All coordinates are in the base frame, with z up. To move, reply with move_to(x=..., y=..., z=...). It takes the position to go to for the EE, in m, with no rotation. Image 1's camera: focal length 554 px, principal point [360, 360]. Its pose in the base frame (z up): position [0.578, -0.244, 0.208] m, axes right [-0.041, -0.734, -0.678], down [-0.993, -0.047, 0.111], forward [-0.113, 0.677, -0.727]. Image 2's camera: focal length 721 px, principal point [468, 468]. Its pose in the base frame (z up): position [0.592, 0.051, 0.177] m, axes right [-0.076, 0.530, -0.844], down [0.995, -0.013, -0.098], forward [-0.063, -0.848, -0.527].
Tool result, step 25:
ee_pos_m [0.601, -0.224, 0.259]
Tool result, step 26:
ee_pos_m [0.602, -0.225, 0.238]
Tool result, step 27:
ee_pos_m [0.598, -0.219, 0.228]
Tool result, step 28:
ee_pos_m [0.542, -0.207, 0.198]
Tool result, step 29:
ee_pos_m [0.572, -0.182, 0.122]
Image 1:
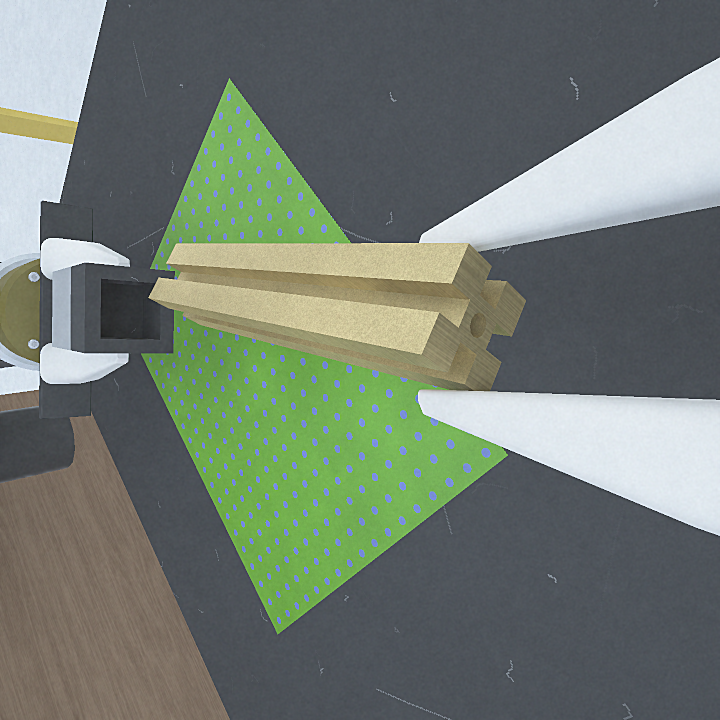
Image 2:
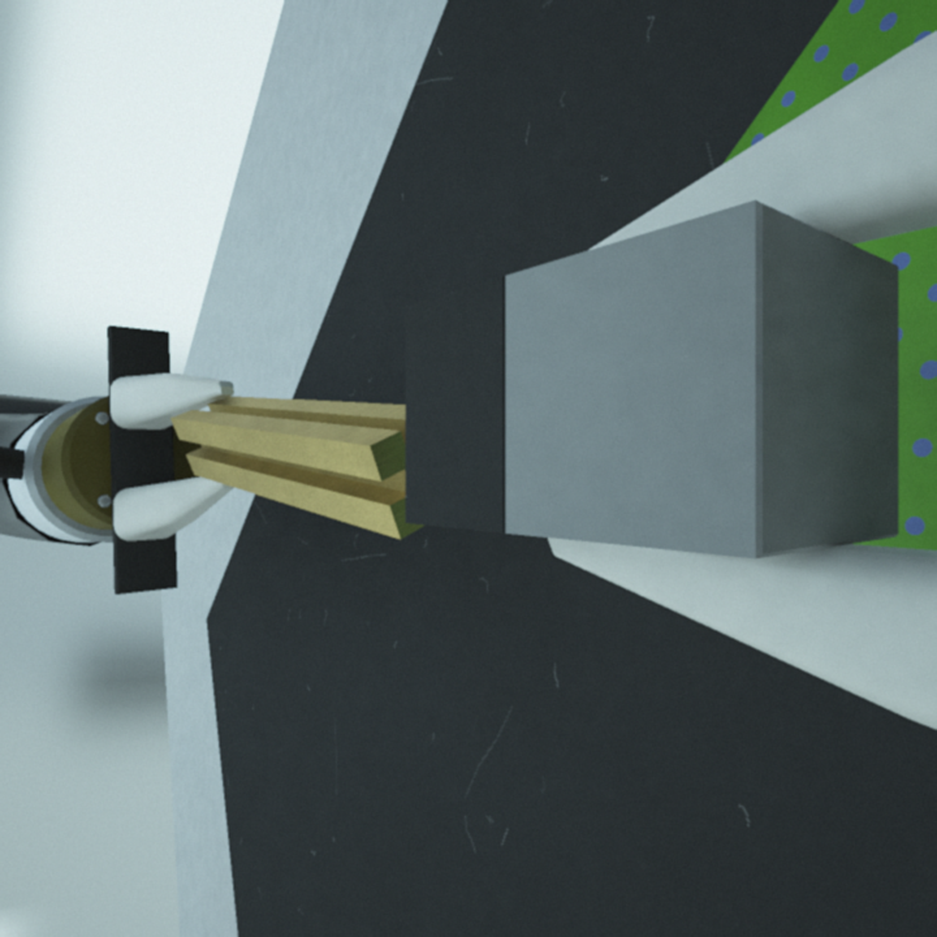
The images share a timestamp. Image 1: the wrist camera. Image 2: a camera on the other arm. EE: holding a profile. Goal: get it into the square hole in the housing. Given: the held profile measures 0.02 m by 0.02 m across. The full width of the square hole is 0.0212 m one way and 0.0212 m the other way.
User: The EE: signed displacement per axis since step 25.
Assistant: [-0.029, 0.042, -0.137]
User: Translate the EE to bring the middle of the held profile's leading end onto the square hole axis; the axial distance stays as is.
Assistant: move_to(x=0.564, y=-0.181, z=0.132)
